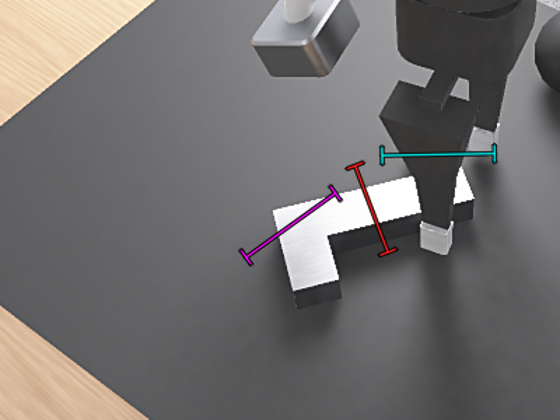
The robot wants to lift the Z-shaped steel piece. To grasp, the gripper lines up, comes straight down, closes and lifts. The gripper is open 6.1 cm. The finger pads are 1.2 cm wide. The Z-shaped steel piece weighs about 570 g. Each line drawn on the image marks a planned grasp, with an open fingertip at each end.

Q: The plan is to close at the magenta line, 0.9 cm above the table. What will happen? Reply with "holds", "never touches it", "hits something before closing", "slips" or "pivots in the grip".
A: slips
